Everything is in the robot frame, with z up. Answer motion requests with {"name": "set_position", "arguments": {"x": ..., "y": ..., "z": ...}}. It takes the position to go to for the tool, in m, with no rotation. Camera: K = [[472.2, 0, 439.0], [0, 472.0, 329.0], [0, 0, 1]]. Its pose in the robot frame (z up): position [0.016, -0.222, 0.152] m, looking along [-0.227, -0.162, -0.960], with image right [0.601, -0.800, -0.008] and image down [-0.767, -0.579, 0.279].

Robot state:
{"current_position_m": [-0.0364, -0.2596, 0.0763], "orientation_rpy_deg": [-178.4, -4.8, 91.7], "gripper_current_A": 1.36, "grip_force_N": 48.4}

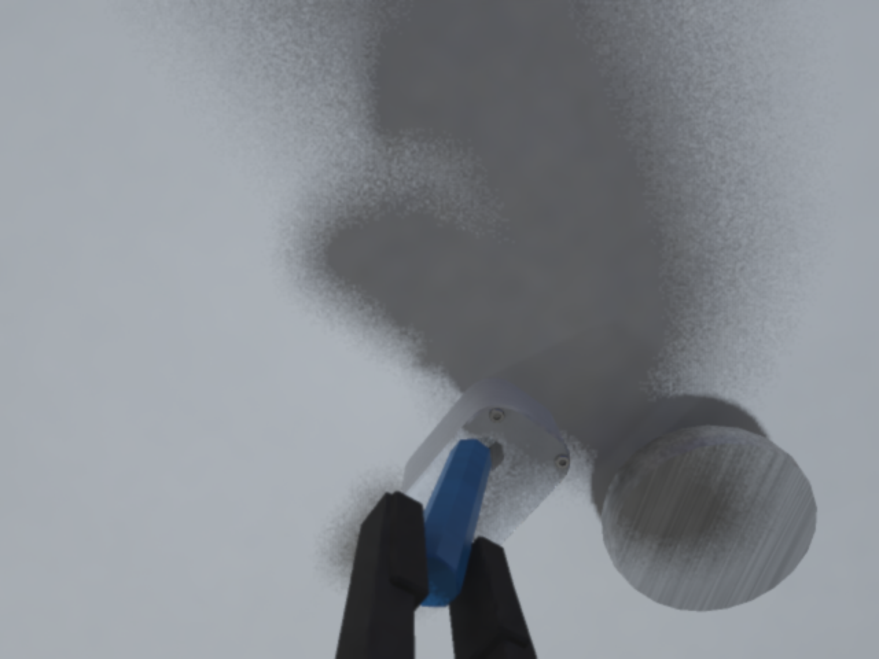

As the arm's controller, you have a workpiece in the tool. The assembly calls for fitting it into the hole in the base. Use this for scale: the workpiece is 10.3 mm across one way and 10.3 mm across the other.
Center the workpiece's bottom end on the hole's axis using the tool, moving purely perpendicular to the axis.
{"name": "set_position", "arguments": {"x": -0.0425, "y": -0.2710, "z": 0.0763}}
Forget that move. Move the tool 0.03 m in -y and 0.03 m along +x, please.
{"name": "set_position", "arguments": {"x": -0.0064, "y": -0.2896, "z": 0.0763}}
